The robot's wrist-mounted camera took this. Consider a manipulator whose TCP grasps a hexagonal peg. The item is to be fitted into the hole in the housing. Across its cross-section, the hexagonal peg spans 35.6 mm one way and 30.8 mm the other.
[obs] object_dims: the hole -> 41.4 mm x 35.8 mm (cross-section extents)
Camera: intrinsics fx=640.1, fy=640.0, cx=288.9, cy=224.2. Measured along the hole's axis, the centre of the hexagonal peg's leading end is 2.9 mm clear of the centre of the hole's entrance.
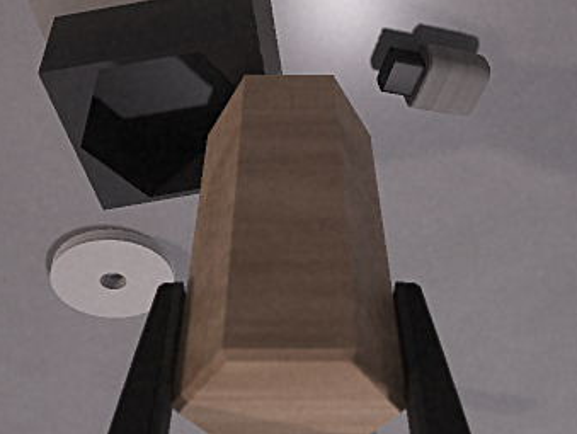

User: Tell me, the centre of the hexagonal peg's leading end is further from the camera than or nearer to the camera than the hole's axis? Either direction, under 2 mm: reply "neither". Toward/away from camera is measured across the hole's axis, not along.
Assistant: neither
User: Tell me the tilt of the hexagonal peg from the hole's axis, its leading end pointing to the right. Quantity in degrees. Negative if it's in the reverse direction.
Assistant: 6.5
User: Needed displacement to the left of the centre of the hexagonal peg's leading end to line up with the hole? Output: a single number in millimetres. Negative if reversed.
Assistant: 25.5
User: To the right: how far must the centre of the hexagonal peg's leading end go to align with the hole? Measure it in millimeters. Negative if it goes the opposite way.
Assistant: -25.5
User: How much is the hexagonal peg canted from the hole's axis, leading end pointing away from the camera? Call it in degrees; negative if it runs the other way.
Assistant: -0.7
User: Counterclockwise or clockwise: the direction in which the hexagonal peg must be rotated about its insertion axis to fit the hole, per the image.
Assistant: counterclockwise
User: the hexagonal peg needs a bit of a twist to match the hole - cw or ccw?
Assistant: ccw
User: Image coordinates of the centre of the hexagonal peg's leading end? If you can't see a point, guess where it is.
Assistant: (289, 132)
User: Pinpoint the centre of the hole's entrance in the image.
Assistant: (172, 131)
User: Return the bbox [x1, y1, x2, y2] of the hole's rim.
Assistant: [82, 53, 260, 195]
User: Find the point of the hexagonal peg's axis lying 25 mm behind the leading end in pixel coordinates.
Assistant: (289, 212)
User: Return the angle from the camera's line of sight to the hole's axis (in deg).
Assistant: 36.8
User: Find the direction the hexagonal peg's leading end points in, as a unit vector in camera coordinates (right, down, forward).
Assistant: [0.00, -0.72, 0.69]
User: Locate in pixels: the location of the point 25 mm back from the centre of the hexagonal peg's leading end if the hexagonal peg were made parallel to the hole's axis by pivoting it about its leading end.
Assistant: (303, 210)
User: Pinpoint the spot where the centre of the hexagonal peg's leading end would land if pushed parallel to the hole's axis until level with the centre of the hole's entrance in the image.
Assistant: (287, 124)
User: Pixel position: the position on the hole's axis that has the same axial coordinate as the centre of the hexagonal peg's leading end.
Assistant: (172, 139)
